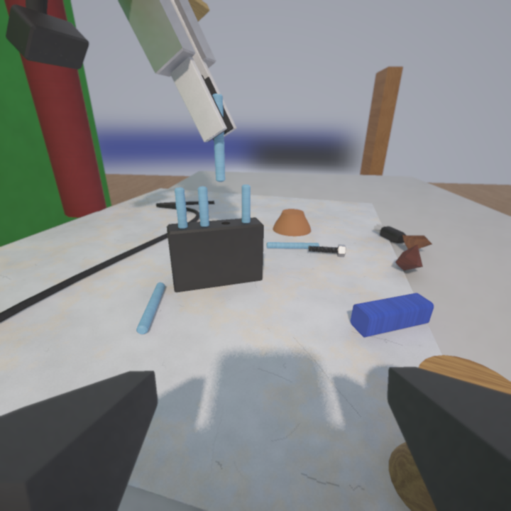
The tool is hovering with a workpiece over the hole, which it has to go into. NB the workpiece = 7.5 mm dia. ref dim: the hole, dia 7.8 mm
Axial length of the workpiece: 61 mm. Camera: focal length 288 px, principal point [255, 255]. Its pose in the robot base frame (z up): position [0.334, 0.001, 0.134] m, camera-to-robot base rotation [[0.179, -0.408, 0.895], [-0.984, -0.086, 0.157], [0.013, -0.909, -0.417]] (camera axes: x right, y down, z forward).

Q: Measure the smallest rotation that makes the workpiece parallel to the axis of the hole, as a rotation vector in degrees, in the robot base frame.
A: [0, 0, 0]
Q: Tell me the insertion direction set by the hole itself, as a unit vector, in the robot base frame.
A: [0.00, 0.00, -1.00]
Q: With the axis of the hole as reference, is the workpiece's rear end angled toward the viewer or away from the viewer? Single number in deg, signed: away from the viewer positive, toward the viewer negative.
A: 0.0
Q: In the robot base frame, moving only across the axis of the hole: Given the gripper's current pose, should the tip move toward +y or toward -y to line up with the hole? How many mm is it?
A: -y, 3 mm
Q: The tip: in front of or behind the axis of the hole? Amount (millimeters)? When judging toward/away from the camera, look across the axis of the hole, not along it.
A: Can't tell exactly from this view: probably between 8 mm in front and 4 mm behind. A closer look or another angle would help.
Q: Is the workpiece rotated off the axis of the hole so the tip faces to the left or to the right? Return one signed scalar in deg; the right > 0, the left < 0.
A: 0.0
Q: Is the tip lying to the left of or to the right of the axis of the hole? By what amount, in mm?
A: Left, 3 mm
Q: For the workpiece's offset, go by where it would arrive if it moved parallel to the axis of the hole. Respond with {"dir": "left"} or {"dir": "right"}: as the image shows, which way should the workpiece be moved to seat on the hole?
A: {"dir": "right"}
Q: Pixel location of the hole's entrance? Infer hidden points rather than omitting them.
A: [225, 223]
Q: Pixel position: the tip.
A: [220, 181]
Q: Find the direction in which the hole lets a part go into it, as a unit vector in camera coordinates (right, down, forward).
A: [-0.01, 0.91, 0.42]
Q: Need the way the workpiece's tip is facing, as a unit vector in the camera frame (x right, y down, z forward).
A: [-0.01, 0.91, 0.42]
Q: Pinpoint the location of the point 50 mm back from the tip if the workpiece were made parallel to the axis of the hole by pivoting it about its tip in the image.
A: [218, 112]
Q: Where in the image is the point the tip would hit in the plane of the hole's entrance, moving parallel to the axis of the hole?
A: [222, 223]
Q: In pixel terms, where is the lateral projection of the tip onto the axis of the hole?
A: [224, 181]
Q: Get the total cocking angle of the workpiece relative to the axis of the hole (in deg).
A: 0.0°
